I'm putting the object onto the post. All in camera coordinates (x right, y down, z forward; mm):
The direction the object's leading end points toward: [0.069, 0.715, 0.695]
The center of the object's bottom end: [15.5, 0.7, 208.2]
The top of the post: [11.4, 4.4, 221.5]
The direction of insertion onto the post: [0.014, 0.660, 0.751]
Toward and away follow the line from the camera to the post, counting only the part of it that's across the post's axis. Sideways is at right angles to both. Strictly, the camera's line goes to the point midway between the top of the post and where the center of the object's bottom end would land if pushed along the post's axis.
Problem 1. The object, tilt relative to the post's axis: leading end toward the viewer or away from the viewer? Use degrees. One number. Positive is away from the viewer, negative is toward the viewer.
-4
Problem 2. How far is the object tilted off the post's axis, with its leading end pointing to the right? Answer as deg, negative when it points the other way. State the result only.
4
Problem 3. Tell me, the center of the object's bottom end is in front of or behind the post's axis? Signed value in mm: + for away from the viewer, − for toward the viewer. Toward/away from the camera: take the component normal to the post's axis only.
-5.7
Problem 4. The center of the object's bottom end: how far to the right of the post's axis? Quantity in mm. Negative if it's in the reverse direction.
4.8
